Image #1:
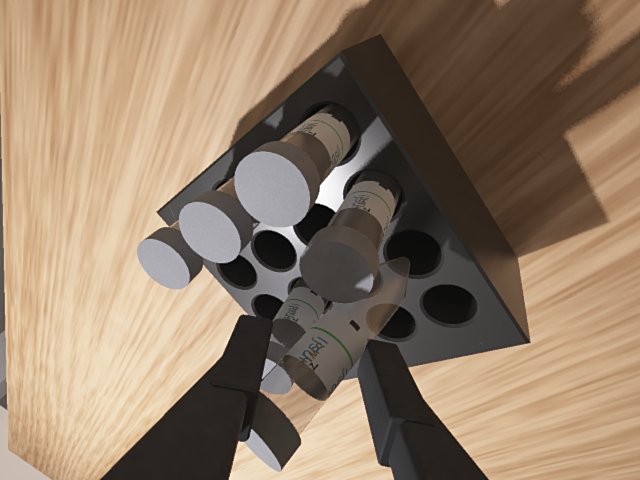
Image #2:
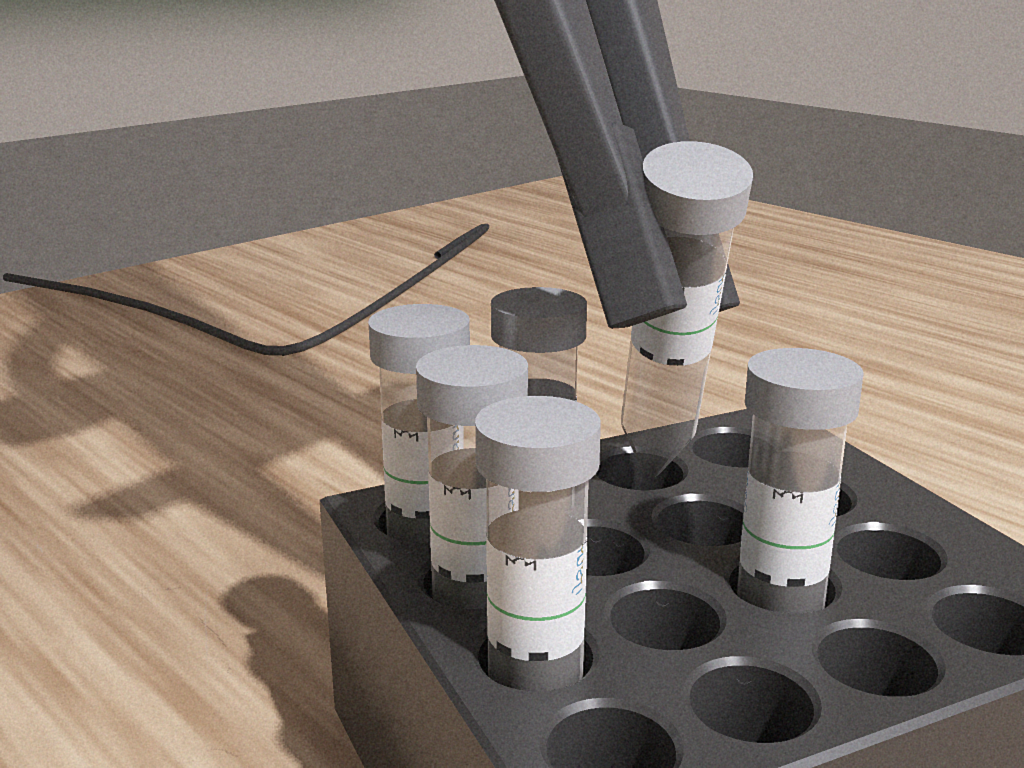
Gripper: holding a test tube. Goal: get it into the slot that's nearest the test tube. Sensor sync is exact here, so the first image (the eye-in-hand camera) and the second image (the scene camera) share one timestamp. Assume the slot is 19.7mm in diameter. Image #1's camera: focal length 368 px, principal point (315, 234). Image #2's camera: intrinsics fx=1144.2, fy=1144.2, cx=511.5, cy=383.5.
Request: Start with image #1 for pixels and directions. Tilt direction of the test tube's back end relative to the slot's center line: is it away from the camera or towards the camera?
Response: away
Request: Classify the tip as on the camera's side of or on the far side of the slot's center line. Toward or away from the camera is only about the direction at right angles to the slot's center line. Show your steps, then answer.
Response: Image #1: tip at (405, 261), slot at (412, 255)
Image #2: tip at (651, 470), slot at (639, 467)
Let g be the gap along the axis, d the offset away from image #1's camera, and s the offset to the right in image #1
s ≈ -2.2 mm
In image #1 it looks 2.9 mm out along the axis: 0.58 g + 0.82 d + 0.01 s = 2.9
In image #2 it looks -0.5 mm out along the axis: 0.89 g - 0.08 d + 0.44 s = -0.5
Solving: g = 0.8 mm, d = 3.0 mm
Answer: far side
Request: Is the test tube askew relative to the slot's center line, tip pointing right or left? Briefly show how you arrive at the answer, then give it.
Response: Tip at (405, 261)
50 mm back along its center line: (321, 358)
If it were straight, that would be at (375, 371)
The difference has a component of 57.5 px left
At about 3.72 px/mm, that's 57.5 / 3.72 = 15.5 mm
Its back end leans asin(15.5 / 50) = 18° that way, so its tip points right
Answer: right
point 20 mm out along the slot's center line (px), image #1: (404, 290)
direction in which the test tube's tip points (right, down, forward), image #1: [0.62, -0.51, 0.59]
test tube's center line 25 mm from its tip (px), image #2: (664, 387)
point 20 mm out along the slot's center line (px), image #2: (643, 386)
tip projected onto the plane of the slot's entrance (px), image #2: (651, 473)
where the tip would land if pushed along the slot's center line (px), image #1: (405, 260)
